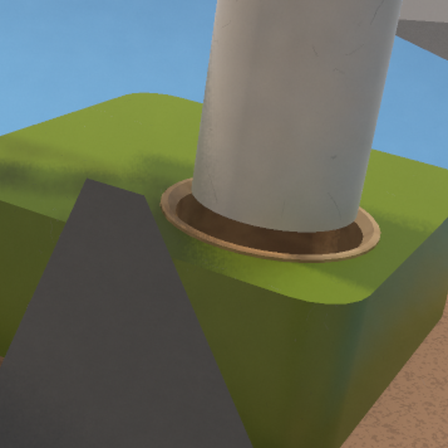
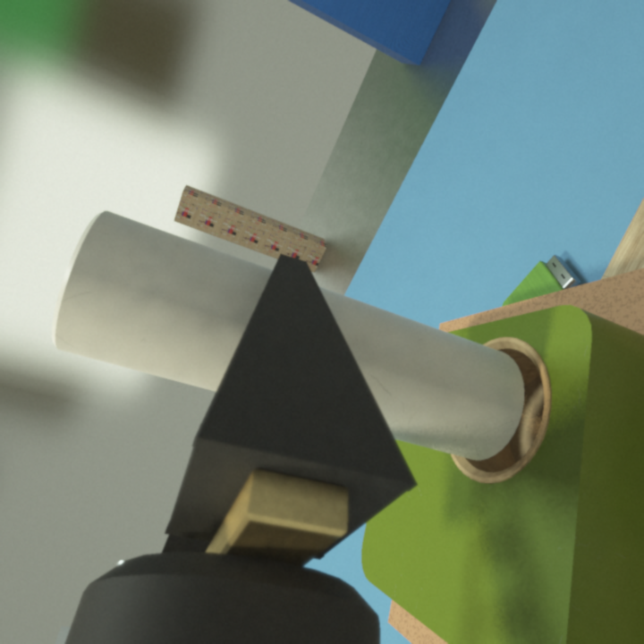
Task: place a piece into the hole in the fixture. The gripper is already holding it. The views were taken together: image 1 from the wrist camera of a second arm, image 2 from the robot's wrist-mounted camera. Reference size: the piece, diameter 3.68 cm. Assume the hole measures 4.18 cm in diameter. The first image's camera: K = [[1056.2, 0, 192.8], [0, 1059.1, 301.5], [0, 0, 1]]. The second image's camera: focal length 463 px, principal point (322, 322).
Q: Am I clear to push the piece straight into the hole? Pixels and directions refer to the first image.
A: Yes. It's lined up and straight, so guide it straight in.
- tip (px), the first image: (274, 199)
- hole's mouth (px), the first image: (270, 212)
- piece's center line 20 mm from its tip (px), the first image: (289, 110)
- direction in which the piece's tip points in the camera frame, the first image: [-0.13, 0.89, 0.43]
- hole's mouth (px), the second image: (489, 406)
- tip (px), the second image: (481, 403)
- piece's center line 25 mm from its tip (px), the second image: (418, 383)
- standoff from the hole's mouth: 3 mm
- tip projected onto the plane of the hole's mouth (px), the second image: (489, 405)
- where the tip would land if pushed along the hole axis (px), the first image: (272, 212)
